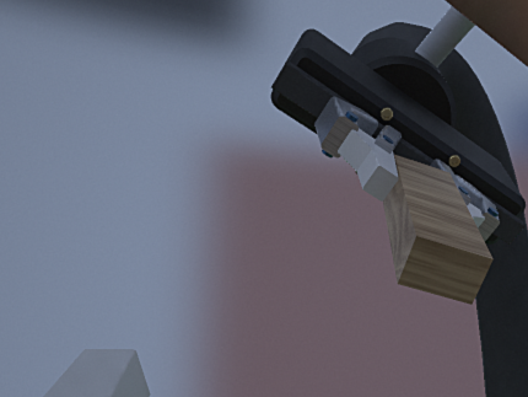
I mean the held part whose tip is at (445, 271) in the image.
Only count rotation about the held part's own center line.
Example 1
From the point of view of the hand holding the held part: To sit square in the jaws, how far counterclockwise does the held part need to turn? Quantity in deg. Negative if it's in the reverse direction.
15

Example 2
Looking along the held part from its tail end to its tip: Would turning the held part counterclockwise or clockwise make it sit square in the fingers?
Counterclockwise

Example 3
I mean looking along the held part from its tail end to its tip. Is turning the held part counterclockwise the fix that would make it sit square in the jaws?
Yes

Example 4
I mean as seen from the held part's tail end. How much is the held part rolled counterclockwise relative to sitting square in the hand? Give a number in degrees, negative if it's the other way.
-15
